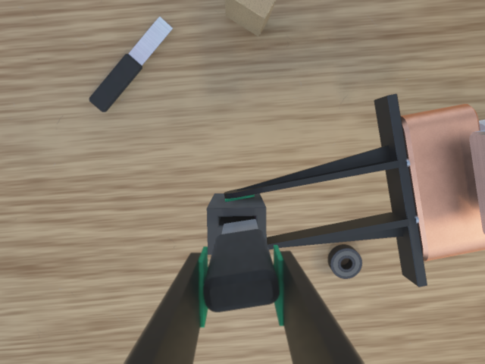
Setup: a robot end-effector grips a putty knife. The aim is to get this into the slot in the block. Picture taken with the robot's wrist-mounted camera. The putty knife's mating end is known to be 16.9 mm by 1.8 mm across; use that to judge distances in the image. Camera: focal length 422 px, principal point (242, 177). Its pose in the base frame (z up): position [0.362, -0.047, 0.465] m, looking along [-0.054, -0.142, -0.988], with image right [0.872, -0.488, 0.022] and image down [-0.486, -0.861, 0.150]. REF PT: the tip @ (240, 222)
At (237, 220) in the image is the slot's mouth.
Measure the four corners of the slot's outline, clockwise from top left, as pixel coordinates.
(218, 216), (256, 216), (256, 225), (218, 225)

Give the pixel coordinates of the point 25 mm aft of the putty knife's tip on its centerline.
(240, 231)

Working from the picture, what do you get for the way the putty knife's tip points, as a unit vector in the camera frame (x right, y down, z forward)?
[-0.01, -0.07, 1.00]

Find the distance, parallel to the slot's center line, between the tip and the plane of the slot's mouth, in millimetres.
Can't tell exactly from nearly end-on: roughly 0 to 10 mm. A look from the side would help.

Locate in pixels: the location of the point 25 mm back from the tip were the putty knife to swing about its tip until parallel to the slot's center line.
(240, 231)

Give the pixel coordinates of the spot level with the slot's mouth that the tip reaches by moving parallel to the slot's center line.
(240, 221)

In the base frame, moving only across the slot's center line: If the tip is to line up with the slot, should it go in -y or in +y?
+y

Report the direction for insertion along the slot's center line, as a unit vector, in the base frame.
[-0.03, -0.08, -1.00]

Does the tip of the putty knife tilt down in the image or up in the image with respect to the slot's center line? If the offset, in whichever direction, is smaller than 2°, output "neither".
neither

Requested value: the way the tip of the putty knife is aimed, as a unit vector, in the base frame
[-0.03, -0.08, -1.00]

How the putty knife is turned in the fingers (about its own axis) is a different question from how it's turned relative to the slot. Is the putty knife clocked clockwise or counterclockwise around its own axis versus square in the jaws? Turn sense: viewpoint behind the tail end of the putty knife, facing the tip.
counterclockwise

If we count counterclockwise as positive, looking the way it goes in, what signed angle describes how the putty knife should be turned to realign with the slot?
-8°

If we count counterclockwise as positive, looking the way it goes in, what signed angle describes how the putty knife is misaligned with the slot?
8°
